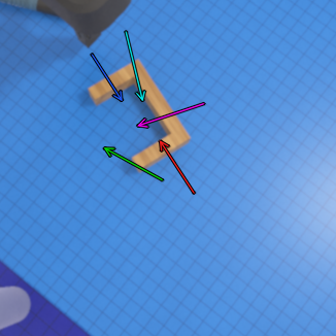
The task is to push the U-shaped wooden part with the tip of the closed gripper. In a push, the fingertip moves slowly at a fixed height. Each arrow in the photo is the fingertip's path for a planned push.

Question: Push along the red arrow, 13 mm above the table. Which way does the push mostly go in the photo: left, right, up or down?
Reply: up

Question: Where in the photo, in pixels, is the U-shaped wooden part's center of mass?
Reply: (145, 111)

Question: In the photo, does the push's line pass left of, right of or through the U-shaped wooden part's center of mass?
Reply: Through it

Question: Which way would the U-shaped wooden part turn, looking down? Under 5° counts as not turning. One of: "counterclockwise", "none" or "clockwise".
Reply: none
